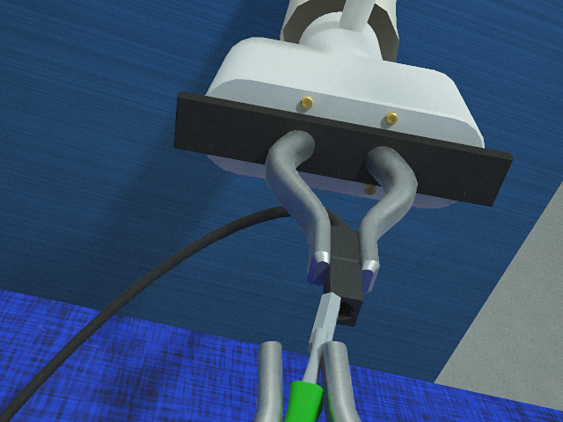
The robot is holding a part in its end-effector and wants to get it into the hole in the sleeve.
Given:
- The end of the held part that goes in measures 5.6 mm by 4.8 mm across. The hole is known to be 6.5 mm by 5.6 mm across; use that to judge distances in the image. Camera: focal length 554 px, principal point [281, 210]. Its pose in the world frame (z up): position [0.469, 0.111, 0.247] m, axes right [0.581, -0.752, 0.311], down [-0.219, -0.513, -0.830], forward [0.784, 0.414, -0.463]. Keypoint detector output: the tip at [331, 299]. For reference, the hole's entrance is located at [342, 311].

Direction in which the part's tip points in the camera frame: [0.24, -0.51, 0.83]
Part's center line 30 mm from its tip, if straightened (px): [330, 394]
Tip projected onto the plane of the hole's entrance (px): [331, 294]

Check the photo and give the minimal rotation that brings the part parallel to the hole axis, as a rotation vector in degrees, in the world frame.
[-2, 1, 9]

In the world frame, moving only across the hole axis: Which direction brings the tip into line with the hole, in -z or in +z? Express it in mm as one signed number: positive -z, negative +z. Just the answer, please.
4

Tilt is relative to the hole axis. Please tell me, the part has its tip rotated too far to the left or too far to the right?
Too far to the right.

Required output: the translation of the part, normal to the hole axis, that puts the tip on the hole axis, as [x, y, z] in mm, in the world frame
[3.1, -3.8, -4.5]

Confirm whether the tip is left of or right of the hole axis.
Left

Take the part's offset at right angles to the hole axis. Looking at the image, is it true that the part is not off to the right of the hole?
Yes

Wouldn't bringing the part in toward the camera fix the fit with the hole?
No

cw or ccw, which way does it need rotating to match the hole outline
cw

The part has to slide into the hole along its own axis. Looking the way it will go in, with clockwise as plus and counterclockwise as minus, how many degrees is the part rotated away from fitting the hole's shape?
-9°
